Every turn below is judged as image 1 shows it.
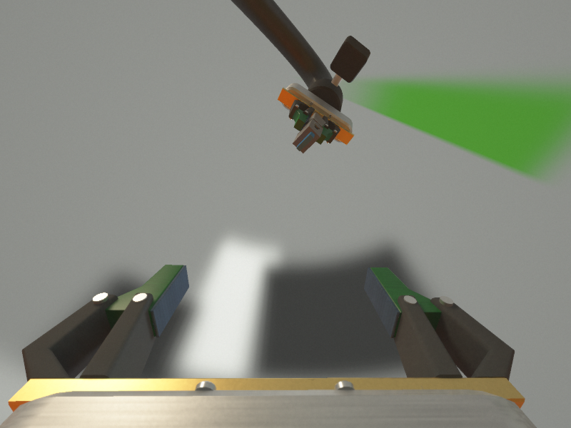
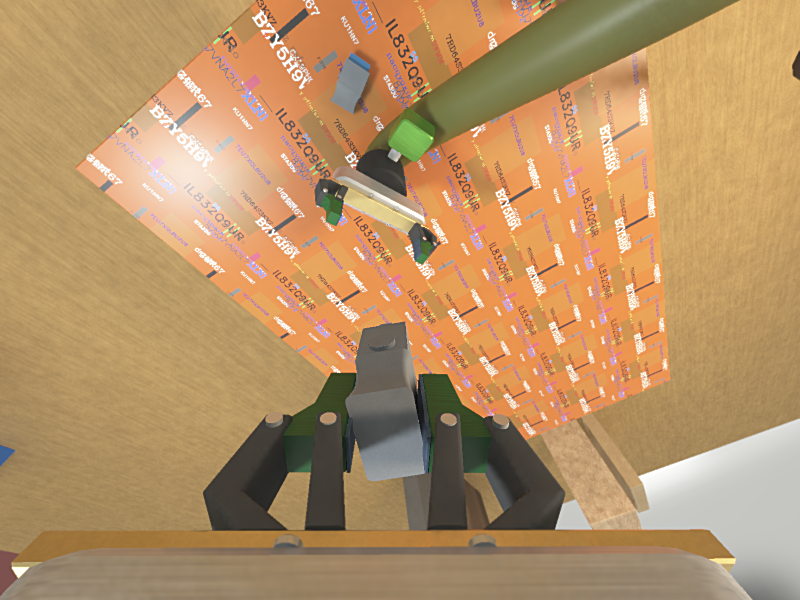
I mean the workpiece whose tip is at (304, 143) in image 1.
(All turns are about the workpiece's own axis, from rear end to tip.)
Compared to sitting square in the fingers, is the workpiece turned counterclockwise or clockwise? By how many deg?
12 deg clockwise

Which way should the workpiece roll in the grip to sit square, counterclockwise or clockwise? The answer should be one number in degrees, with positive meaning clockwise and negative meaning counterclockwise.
-12

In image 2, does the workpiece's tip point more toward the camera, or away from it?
away
